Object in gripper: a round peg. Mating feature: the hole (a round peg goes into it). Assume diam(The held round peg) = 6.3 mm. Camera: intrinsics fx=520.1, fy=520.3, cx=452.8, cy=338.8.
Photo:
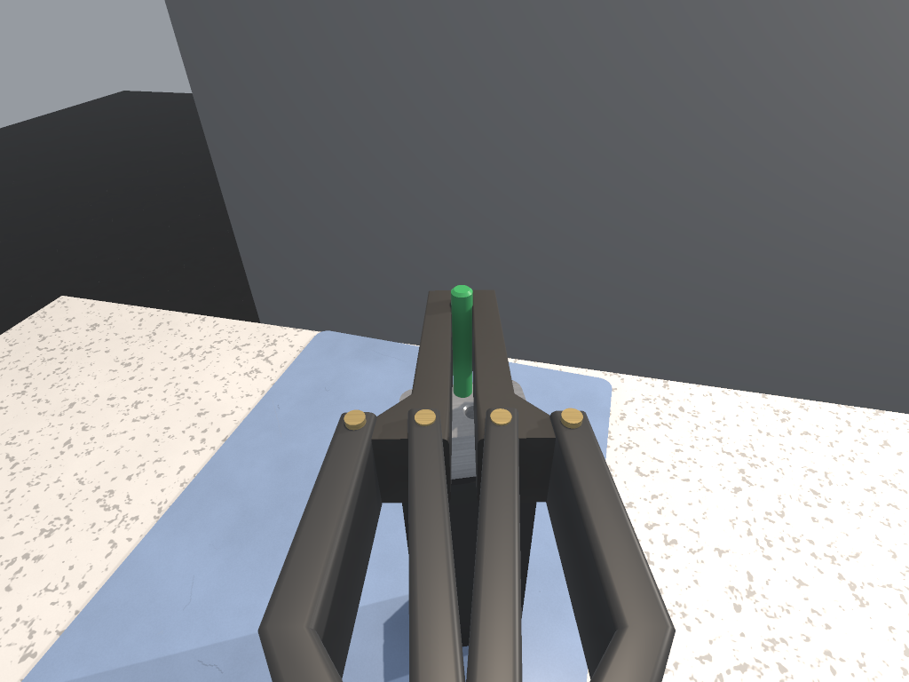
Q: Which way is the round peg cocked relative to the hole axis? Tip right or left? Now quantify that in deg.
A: 0°

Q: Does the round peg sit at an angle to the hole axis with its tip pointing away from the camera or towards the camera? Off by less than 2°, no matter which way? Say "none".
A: none

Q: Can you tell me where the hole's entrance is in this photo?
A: (474, 411)

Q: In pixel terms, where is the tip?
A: (462, 393)

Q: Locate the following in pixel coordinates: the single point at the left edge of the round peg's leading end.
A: (456, 393)

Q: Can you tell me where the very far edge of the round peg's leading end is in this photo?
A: (462, 388)

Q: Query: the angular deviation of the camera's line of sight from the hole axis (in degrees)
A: 45

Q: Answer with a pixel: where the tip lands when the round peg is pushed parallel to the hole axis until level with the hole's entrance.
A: (463, 411)

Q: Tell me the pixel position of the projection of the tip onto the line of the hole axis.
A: (474, 393)

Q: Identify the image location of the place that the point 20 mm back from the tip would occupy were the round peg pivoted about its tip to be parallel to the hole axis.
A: (462, 345)
